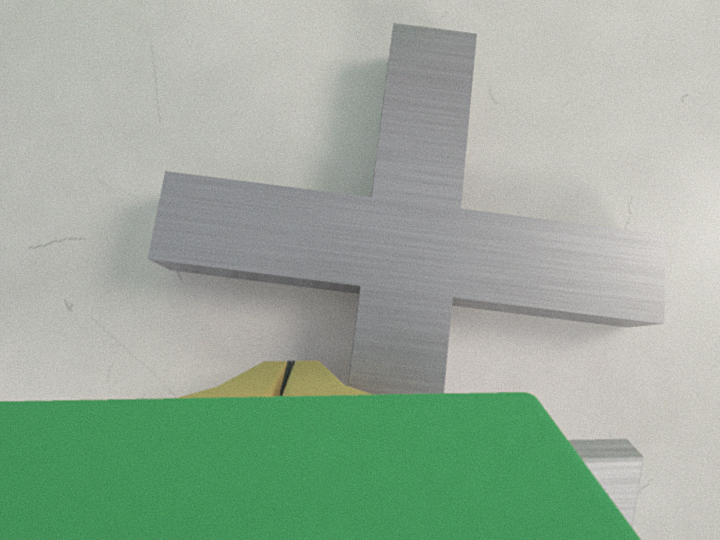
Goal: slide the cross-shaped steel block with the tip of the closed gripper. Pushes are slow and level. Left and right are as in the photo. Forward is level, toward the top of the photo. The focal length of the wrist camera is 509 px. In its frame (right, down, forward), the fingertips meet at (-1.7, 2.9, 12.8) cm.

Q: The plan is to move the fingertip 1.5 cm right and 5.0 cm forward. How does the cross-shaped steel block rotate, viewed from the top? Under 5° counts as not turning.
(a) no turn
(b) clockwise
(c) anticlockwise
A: b

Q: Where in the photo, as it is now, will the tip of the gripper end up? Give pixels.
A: (350, 193)

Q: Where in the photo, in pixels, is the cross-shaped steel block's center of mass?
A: (407, 253)
